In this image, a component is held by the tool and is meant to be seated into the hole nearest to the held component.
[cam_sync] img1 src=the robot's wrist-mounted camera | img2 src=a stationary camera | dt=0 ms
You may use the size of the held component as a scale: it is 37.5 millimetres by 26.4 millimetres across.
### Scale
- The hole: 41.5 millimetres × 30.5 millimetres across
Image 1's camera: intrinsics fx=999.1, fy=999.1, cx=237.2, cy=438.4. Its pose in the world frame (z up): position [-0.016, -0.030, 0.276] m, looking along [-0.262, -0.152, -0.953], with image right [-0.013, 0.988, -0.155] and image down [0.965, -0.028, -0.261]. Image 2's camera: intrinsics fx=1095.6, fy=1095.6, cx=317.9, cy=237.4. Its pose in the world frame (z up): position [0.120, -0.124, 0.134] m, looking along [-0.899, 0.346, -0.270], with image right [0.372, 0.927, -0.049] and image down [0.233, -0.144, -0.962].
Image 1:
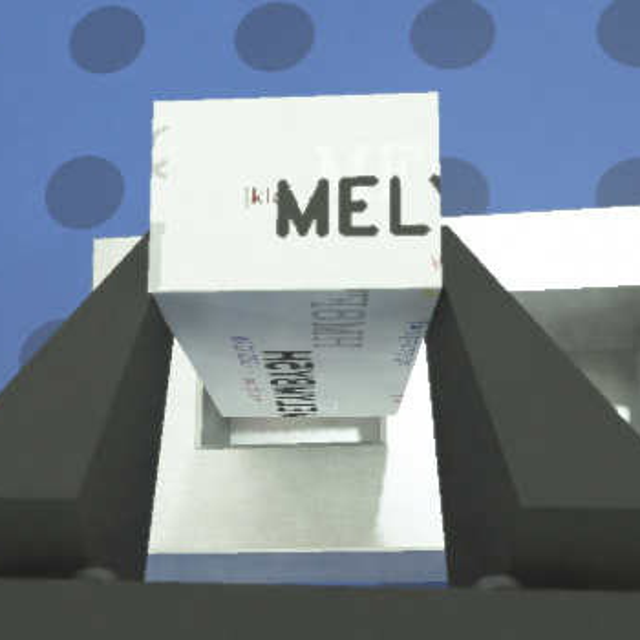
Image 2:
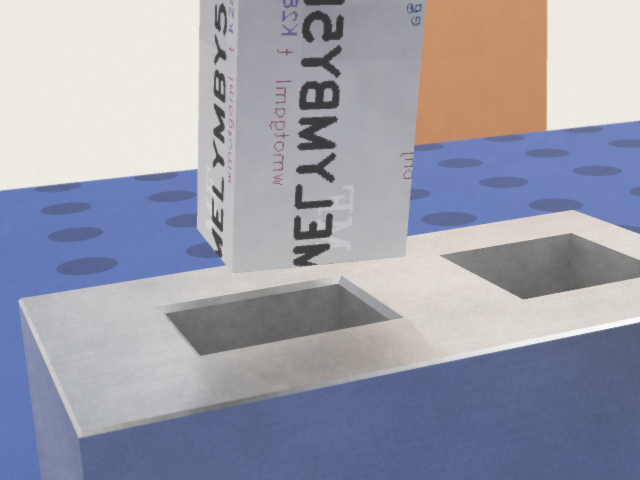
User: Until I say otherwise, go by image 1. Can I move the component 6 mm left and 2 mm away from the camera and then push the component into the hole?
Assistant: Not yet. Swing the component's rear end 7 degrees away from the camera, pivoting on its lower end. Then make that move, and push it straight in.

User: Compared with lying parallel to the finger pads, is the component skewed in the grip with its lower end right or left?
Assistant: Right

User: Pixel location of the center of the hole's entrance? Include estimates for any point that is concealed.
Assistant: (289, 378)

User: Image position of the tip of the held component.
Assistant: (309, 357)

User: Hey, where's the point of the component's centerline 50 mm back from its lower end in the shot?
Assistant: (302, 286)

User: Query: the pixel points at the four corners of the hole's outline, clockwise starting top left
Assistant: (202, 321), (377, 313), (380, 439), (200, 444)

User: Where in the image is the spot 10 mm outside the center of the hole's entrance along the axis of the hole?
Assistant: (284, 364)

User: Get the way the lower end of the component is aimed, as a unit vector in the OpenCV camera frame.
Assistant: [0.09, 0.16, 0.98]

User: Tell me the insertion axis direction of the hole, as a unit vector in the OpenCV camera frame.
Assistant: [0.15, 0.26, 0.95]

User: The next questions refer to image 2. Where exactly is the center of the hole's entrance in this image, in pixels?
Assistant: (276, 312)

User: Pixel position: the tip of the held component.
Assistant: (299, 243)

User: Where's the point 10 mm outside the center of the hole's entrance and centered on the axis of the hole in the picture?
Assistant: (273, 267)

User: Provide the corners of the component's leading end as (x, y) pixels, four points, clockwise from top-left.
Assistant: (197, 229), (356, 216), (405, 257), (232, 273)

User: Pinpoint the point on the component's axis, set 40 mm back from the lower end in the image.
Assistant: (307, 55)

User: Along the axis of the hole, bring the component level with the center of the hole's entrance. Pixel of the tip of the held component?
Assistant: (302, 307)

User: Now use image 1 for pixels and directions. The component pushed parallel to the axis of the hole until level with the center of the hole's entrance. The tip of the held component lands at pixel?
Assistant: (314, 378)

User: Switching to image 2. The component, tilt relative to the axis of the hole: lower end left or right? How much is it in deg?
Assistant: Left, 5 degrees

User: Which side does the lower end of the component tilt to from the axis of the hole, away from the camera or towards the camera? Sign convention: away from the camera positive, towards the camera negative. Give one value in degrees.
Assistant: 5
